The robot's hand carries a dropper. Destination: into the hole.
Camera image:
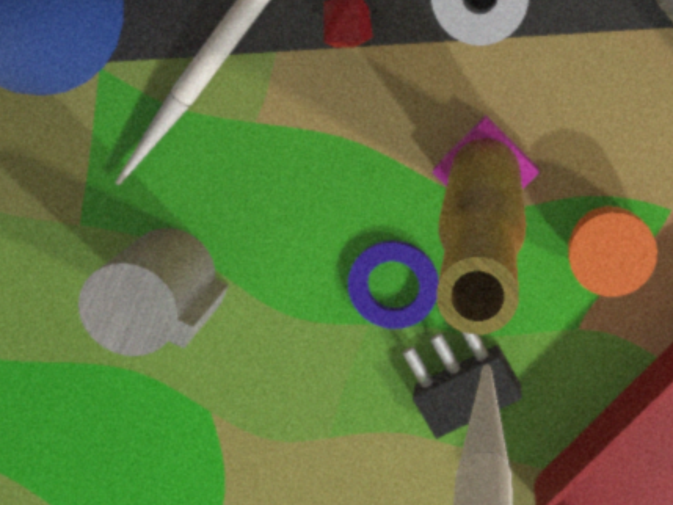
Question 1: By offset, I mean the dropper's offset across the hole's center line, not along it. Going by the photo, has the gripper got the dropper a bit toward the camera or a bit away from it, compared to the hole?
A bit away from the camera, 1.4 mm.
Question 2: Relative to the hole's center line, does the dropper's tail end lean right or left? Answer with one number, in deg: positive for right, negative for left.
0
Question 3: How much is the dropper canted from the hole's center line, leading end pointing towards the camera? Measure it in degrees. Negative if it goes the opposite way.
0
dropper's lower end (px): [486, 368]
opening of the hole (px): [477, 296]
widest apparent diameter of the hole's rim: 54 px
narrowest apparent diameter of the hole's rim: 51 px
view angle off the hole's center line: 19°
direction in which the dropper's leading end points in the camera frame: [0.00, -0.31, 0.95]
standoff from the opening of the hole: 37.0 mm
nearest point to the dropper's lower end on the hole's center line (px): [473, 361]
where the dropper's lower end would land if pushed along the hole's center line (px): [488, 302]
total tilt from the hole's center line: 0°
